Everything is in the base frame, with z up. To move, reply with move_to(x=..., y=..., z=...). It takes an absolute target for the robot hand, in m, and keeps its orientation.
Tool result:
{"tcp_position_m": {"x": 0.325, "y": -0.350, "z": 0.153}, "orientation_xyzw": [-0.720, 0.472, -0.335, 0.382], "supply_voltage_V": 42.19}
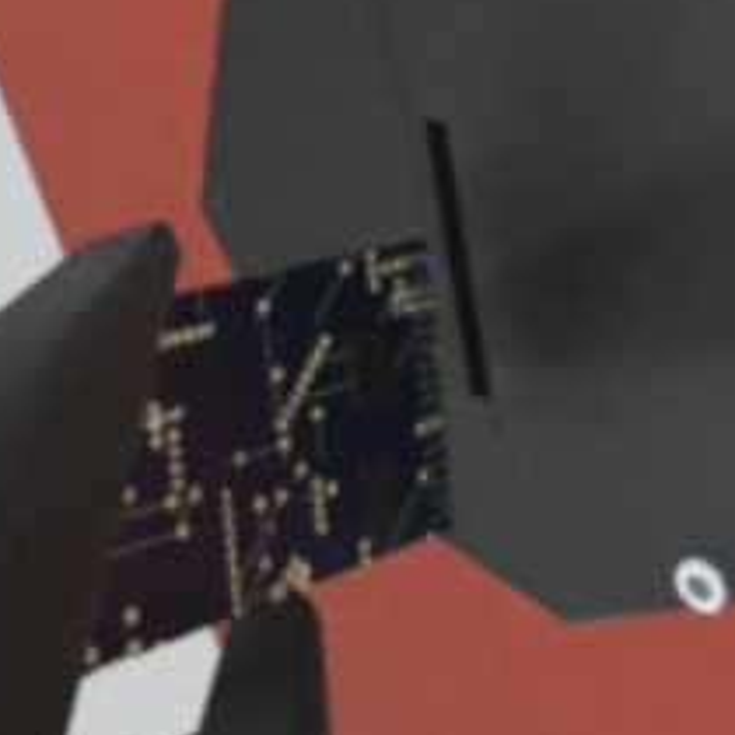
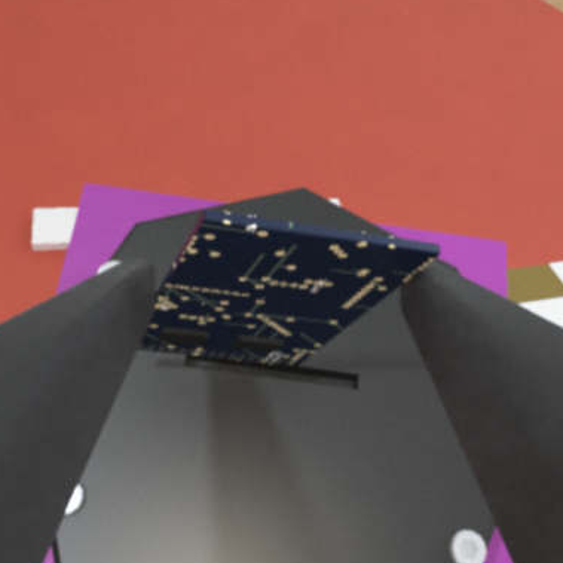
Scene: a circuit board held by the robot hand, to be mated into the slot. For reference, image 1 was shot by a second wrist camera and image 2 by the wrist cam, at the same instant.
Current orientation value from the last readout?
[-0.720, 0.472, -0.335, 0.382]
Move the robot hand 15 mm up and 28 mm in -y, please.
move_to(x=0.325, y=-0.378, z=0.168)
